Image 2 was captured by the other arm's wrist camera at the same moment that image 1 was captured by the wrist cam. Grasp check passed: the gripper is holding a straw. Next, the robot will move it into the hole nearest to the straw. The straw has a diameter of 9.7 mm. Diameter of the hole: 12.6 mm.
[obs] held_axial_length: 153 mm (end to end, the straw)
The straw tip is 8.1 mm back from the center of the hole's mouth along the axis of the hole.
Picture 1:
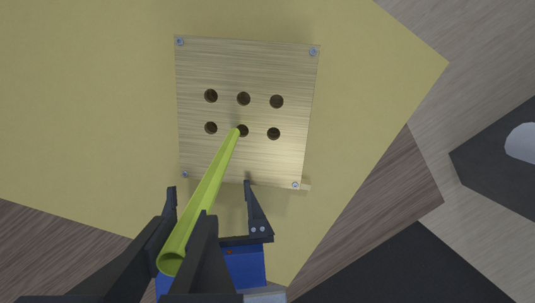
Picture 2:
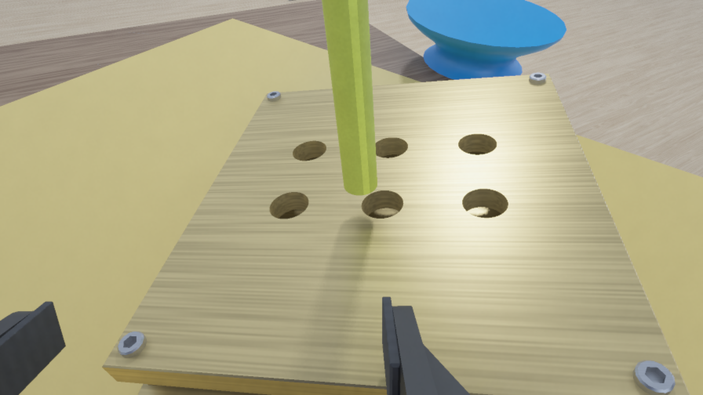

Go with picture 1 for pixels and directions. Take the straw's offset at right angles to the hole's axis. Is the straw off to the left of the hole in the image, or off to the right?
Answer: It's off to the left.
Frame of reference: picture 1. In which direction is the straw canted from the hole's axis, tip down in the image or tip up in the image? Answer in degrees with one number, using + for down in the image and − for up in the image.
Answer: 0
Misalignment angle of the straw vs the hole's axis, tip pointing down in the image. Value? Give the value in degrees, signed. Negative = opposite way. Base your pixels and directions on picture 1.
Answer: 0
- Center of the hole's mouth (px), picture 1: (242, 130)
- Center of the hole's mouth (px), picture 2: (382, 203)
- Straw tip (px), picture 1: (234, 133)
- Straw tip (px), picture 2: (360, 184)
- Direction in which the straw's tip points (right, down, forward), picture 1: [0.01, -0.33, 0.94]
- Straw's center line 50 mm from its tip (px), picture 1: (226, 151)
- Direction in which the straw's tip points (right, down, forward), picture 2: [0.08, 0.76, 0.65]
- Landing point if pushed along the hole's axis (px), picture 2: (364, 205)
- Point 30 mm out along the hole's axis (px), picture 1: (236, 140)
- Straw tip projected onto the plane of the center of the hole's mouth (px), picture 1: (236, 130)
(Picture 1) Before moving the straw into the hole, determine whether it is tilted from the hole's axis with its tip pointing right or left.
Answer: Left
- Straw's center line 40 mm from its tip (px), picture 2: (349, 48)
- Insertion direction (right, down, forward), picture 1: [0.07, -0.33, 0.94]
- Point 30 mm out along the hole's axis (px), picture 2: (370, 116)
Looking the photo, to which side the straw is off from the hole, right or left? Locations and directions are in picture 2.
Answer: Left
